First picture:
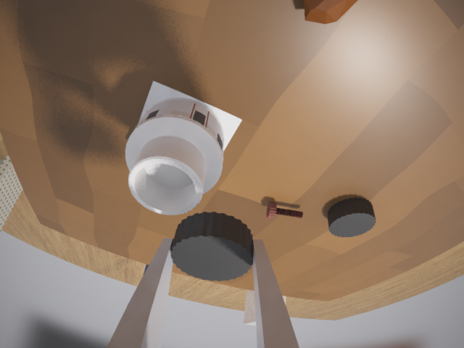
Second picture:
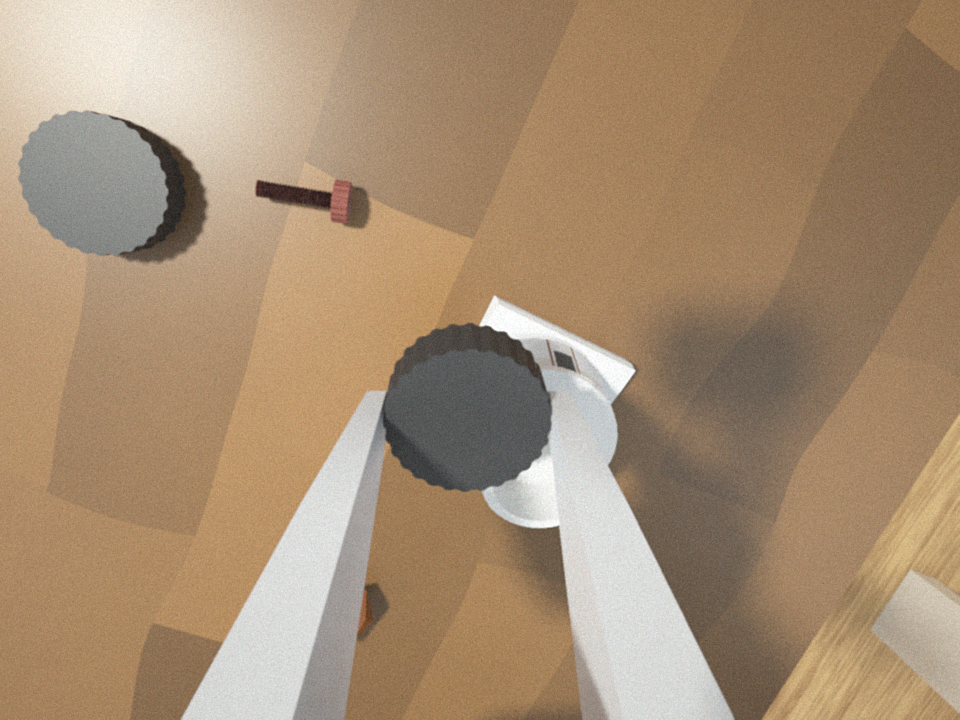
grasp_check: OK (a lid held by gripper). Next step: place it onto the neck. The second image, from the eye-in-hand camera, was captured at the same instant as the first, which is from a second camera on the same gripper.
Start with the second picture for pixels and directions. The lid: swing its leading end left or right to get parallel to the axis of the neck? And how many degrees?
right, 3°
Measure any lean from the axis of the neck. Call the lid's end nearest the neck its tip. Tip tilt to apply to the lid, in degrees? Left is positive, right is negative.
-3°
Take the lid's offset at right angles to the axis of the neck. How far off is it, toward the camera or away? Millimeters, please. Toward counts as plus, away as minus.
+36.5 mm
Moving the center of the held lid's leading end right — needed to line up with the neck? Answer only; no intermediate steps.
yes
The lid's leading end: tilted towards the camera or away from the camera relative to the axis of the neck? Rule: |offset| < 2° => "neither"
neither
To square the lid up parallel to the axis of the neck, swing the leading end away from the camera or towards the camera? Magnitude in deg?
0°
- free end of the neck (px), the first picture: [164, 189]
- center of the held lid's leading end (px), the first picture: [214, 238]
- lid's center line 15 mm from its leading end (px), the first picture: [211, 259]
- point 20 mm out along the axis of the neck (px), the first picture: [155, 218]
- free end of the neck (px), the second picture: [542, 483]
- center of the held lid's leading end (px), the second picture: [466, 394]
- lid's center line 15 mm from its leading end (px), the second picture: [468, 423]
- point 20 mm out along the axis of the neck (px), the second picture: [548, 527]
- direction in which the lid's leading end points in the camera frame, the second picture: [-0.04, -0.47, 0.88]
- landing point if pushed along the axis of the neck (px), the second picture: [466, 388]
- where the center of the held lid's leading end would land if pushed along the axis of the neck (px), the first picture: [214, 234]
